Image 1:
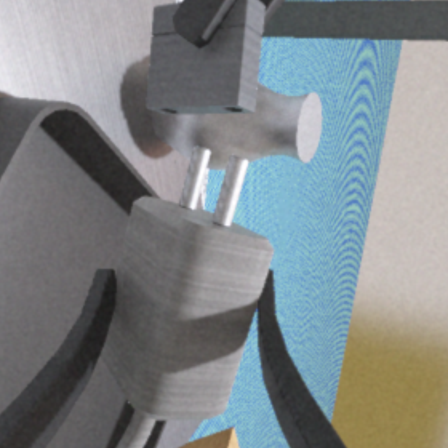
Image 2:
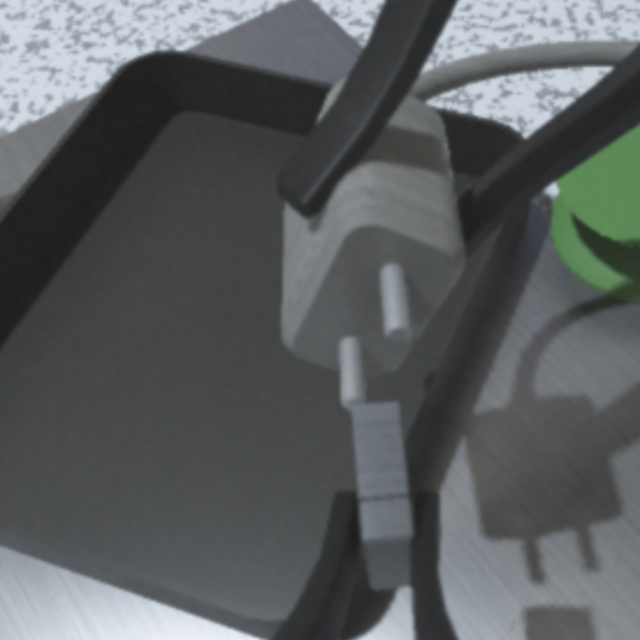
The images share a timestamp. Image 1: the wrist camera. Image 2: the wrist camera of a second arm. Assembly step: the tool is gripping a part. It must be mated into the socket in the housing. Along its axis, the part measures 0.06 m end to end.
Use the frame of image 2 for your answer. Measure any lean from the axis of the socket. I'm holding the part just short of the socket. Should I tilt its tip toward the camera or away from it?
Away from the camera.
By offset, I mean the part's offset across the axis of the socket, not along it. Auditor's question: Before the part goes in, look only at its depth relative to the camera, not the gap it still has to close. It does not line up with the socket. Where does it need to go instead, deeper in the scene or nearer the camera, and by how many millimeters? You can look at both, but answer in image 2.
Deeper in the scene, 7.6 mm
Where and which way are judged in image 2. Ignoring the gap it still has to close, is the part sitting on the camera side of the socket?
Yes
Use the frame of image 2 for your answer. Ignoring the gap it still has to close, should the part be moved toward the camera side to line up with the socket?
No
